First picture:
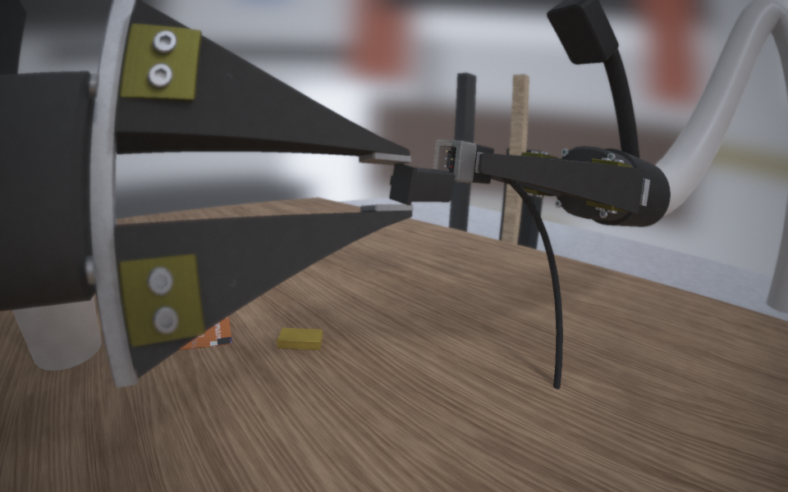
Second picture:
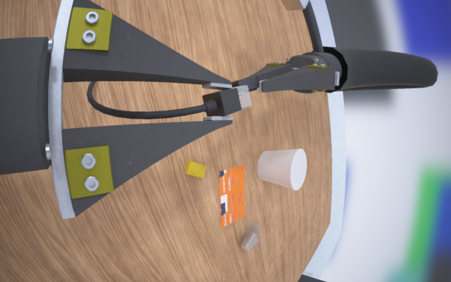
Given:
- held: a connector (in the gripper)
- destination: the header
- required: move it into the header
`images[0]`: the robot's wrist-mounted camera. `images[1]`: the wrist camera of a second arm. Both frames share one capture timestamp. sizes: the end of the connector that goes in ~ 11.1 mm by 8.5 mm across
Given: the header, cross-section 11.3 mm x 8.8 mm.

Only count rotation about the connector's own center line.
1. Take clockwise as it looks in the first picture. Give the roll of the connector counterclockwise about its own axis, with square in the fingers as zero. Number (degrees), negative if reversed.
-17
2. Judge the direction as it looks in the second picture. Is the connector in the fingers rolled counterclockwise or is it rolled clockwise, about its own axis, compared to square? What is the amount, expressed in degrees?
17° counterclockwise
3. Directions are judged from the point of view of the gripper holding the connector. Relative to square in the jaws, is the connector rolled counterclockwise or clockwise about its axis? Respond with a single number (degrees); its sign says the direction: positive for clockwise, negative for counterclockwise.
+17
